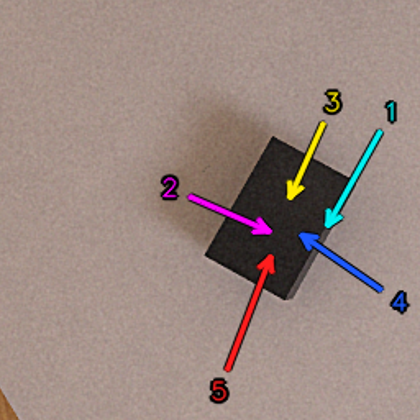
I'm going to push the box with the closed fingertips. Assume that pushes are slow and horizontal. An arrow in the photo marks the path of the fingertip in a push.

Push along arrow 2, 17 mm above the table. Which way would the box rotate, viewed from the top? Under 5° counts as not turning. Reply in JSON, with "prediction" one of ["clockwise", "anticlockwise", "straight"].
{"prediction": "anticlockwise"}
